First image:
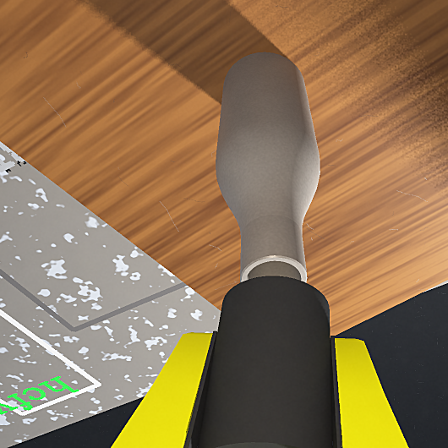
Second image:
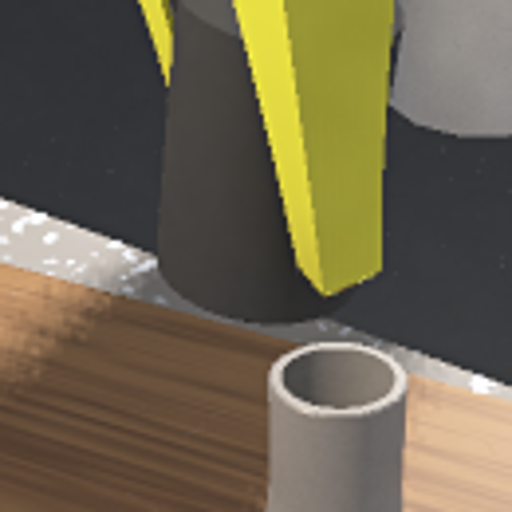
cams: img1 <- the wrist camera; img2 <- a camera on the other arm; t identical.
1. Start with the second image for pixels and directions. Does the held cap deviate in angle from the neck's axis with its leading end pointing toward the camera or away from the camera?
Away
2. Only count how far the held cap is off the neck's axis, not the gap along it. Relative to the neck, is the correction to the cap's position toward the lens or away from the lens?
Away from the lens
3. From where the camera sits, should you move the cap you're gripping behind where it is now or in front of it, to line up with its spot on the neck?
Behind
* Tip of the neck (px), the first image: (273, 280)
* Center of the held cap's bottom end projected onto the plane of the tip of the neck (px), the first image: (273, 250)
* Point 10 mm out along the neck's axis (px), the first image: (275, 315)
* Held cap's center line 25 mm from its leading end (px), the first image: (266, 442)
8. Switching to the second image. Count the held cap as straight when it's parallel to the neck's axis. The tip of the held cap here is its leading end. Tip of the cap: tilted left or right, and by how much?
Left by 7°
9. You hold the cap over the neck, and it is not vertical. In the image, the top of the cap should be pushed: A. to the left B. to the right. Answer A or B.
A
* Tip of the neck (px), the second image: (338, 377)
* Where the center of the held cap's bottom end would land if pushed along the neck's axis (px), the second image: (259, 399)
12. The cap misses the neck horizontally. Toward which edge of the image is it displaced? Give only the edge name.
left
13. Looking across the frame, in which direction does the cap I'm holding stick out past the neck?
To the left.
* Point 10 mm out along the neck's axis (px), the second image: (340, 300)
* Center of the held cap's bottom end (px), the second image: (257, 268)
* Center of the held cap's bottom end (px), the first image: (276, 308)
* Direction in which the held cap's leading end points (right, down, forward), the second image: [-0.15, 0.71, 0.69]
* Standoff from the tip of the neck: 16.3 mm
